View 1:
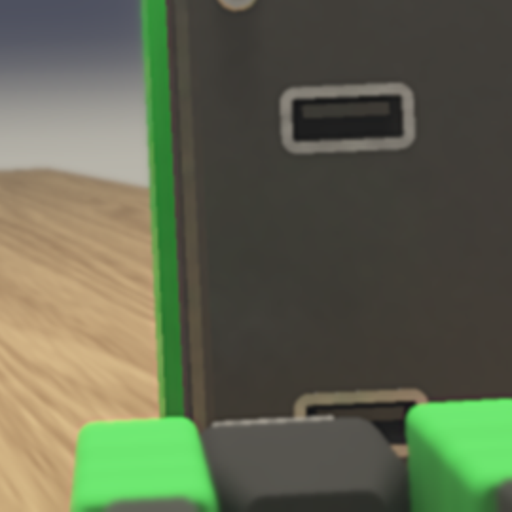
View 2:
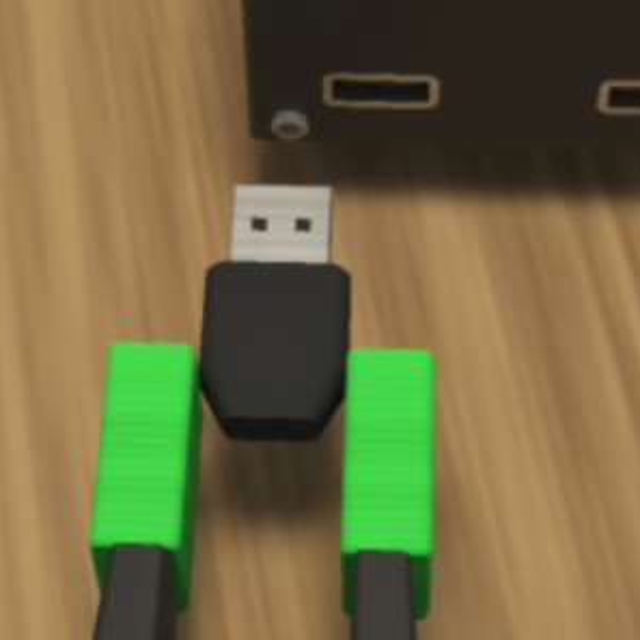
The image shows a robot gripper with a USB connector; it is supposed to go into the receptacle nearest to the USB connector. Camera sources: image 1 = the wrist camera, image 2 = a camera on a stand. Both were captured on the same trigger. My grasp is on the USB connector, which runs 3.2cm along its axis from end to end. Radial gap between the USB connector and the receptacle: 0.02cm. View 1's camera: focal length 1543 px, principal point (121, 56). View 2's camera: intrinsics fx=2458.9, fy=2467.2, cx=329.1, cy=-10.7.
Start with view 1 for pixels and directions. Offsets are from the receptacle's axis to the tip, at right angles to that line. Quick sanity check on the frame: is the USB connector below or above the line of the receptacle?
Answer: Above

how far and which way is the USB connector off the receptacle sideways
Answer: 11.5 mm left

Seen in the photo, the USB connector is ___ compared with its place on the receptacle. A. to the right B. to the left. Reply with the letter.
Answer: B

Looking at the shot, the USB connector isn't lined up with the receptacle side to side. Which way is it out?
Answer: Left
